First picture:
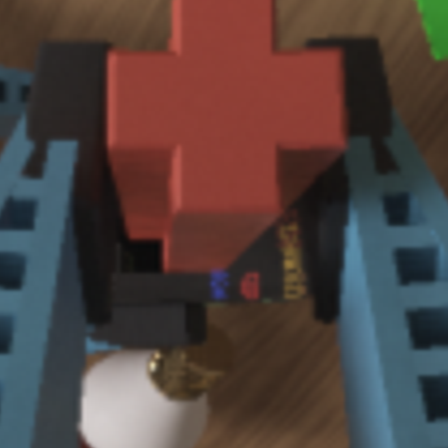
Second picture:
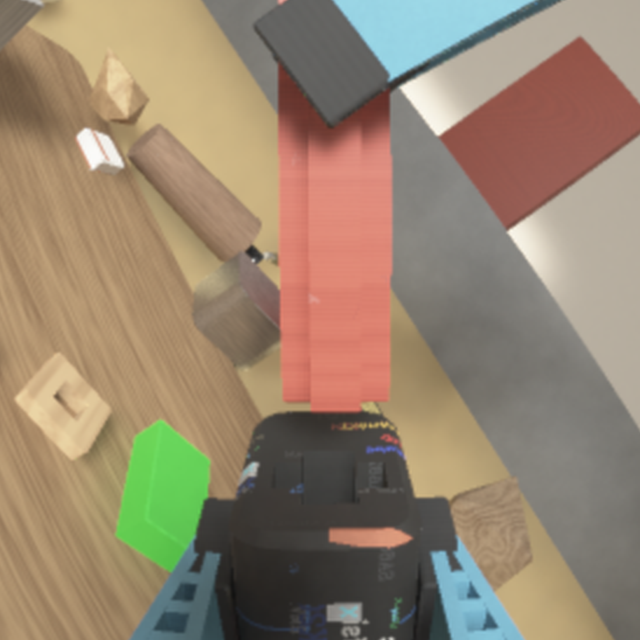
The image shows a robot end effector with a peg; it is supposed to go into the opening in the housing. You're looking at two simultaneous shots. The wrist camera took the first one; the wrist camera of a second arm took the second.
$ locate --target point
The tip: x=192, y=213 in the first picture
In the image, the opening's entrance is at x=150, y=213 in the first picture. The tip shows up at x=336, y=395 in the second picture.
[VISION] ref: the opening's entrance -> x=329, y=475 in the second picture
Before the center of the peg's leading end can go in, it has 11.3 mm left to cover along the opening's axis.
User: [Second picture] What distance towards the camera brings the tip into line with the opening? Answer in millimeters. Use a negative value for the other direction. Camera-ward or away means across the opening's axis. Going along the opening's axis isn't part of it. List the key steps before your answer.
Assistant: Tip at x=336, y=395, opening at x=329, y=475
Gap along the axis ≈ 11.3 mm
Pushed straight in, it lands at x=336, y=458
Its miss has a component of 16.9 px farther from the camera
Scale that way ≈ 2.81 px/mm
Offset = 16.9 / 2.81 = 6.0 mm
Answer: 6.0

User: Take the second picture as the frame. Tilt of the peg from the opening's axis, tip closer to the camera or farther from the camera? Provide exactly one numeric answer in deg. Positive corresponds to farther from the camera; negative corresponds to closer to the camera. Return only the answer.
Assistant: -2
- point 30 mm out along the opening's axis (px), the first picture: x=139, y=189
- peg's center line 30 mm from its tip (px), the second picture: x=334, y=207
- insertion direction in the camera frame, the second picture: [0.00, 0.99, 0.13]
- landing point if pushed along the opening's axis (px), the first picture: x=192, y=220

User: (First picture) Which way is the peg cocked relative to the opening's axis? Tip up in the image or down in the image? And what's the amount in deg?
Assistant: 0°
